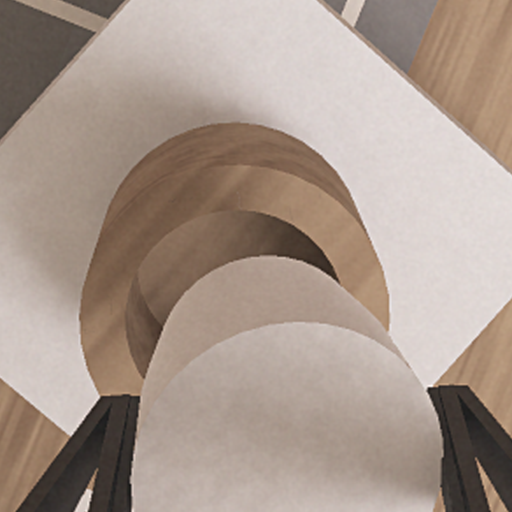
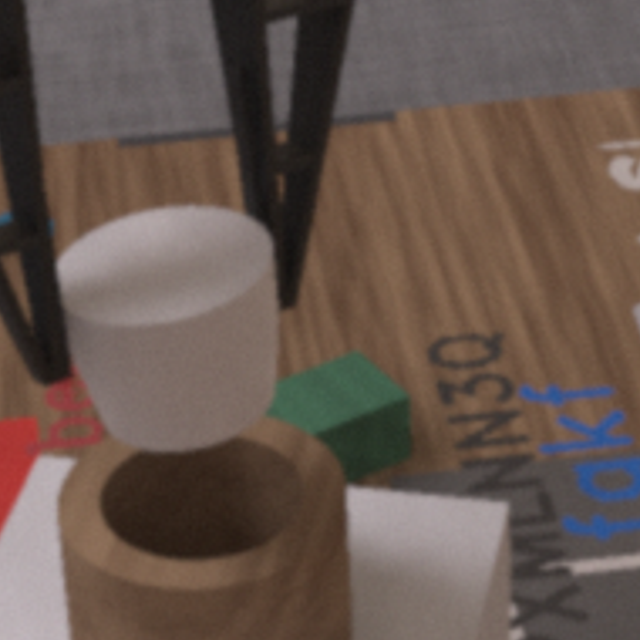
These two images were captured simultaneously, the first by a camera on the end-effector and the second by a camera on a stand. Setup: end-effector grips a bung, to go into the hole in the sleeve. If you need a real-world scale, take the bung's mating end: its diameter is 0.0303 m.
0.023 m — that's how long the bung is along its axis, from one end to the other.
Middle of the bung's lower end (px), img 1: [262, 355]
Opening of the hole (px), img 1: [235, 318]
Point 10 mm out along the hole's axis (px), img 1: [237, 348]
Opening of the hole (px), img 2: [201, 495]
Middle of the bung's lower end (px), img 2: [188, 400]
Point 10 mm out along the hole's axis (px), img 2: [198, 441]
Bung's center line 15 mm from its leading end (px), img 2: [171, 314]
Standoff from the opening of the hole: 0.0209 m
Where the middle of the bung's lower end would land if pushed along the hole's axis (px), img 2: [196, 515]
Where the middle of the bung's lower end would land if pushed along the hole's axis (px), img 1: [256, 291]

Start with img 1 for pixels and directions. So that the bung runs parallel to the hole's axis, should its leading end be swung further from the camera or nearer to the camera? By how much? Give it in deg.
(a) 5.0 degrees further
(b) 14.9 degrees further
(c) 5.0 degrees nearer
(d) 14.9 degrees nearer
a

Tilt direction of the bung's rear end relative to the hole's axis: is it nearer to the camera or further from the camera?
Further

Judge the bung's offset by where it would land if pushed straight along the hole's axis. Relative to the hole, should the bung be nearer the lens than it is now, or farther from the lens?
Farther

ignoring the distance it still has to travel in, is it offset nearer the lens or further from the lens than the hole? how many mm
nearer the lens, 3.6 mm

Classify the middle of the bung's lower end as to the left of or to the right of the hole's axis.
Right

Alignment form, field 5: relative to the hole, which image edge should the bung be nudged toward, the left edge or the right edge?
Left edge

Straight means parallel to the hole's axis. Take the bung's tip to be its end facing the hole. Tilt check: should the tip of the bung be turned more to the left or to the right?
right

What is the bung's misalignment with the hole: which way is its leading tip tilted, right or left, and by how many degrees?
Left, 4.1 degrees

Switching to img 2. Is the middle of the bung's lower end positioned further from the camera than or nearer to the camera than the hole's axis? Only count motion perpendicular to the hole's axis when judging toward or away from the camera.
Nearer

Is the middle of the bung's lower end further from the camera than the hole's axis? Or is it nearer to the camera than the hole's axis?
Nearer
